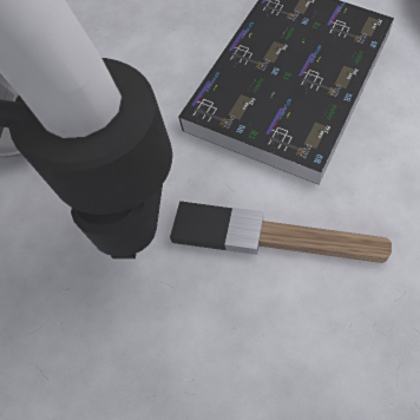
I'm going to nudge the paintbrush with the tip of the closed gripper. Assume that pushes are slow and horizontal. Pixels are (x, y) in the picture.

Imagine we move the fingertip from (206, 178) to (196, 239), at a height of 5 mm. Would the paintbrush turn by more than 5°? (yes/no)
yes
